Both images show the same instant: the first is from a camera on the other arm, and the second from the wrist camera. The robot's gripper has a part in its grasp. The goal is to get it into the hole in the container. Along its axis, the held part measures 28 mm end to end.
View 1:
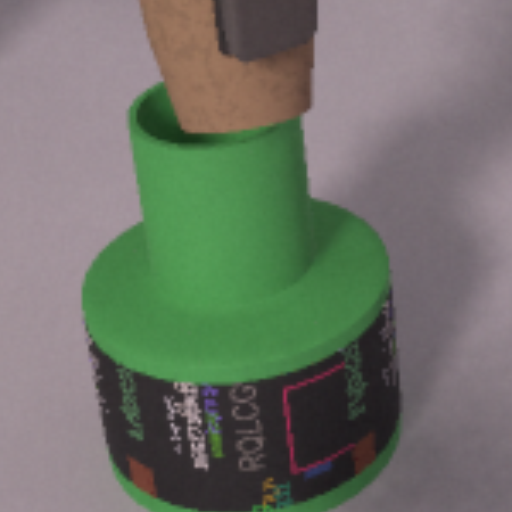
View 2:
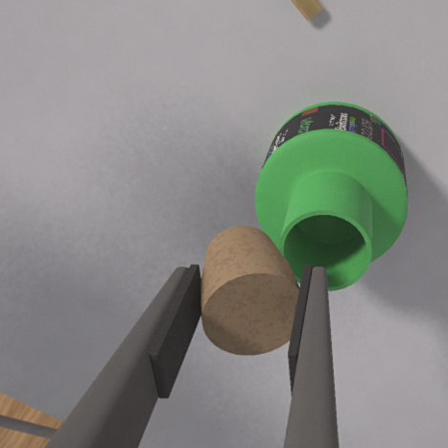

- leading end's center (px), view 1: (246, 116)
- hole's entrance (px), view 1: (213, 106)
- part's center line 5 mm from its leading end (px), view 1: (241, 83)
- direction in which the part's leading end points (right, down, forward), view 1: [0.16, 0.98, 0.16]
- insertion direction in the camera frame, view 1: [0.08, 0.90, 0.44]
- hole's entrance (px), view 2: (325, 252)
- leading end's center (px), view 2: (241, 255)
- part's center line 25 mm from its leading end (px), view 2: (253, 308)
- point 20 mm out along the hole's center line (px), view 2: (320, 287)
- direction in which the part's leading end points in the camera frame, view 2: [-0.29, -0.55, 0.78]
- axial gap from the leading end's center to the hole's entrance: 0.010 m
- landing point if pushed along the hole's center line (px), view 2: (246, 239)
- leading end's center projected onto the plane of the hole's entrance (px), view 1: (253, 173)
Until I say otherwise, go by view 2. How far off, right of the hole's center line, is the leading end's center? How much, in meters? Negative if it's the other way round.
-0.024
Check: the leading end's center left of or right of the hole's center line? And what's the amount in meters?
left, 0.024 m
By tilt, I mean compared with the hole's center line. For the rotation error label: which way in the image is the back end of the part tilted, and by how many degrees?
Right, 17°
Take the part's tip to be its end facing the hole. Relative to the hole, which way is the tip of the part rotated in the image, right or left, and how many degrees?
Left, 17 degrees
